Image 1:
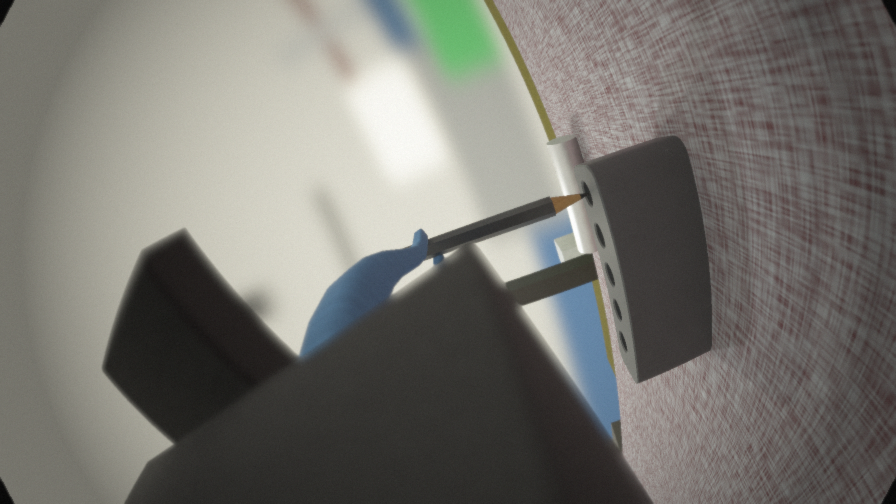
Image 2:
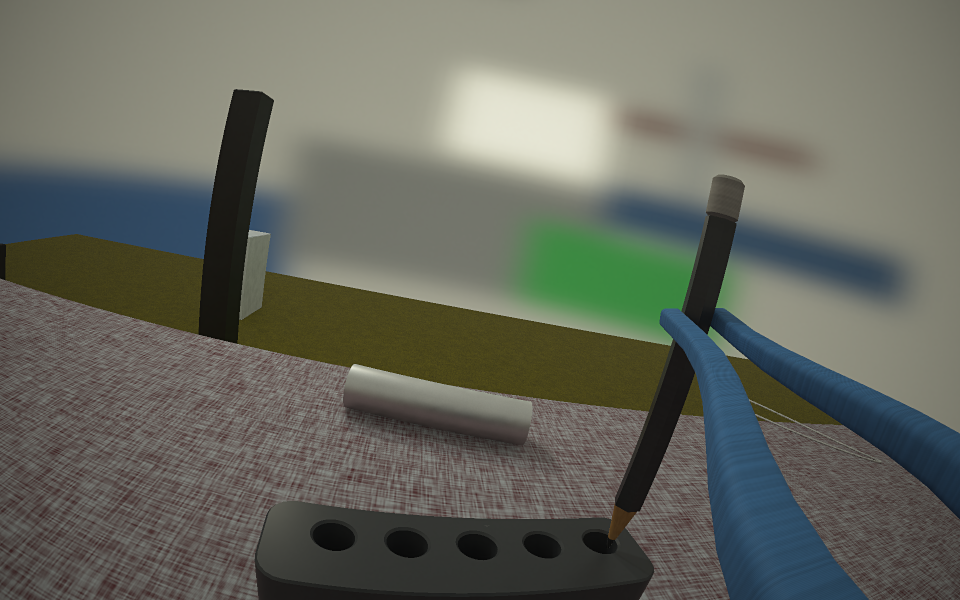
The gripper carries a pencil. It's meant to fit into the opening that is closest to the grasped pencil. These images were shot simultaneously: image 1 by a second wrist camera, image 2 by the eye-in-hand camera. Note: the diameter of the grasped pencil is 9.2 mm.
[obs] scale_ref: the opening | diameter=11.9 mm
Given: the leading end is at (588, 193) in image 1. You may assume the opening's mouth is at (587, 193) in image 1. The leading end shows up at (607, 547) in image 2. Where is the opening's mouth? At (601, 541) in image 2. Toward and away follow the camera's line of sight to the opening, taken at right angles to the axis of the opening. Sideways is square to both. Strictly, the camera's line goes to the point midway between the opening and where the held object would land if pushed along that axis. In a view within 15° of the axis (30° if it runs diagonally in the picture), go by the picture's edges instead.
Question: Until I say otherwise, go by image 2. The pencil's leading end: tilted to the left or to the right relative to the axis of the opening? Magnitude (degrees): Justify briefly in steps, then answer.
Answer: Leading end at (607, 547)
50 mm back along its center line: (665, 409)
If it were straight, that would be at (662, 409)
The difference has a component of 3.2 px to the right
At about 3.46 px/mm, that's 3.2 / 3.46 = 0.9 mm
Its back end leans asin(0.9 / 50) = 1° that way, so its leading end points to the left
=> 1° left
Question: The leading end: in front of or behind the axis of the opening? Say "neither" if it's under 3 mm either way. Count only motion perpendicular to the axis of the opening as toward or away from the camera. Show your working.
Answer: Image 2: leading end at (607, 547), opening at (601, 541)
Image 1: leading end at (588, 193), opening at (587, 193)
Let g be the gap along the axis, d the offset away from image 2's camera, and s the offset to the right in image 2
s ≈ 2.7 mm
In image 2 it looks -1.3 mm out along the axis: 0.82 g + 0.57 d - 0.01 s = -1.3
In image 1 it looks 0.1 mm across the axis (down is positive): -0.76 d - 0.65 s = 0.1
Solving: g = 0.1 mm, d = -2.4 mm
=> neither
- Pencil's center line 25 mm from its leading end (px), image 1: (537, 211)
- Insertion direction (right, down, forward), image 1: [0.91, -0.33, -0.24]
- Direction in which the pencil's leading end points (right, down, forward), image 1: [0.92, -0.32, -0.23]
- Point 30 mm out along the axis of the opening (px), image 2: (632, 464)
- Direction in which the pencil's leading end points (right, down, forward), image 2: [-0.23, 0.96, 0.17]
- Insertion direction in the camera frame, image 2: [-0.21, 0.96, 0.17]
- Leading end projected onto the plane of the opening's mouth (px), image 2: (607, 547)
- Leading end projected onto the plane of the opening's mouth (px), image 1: (588, 193)
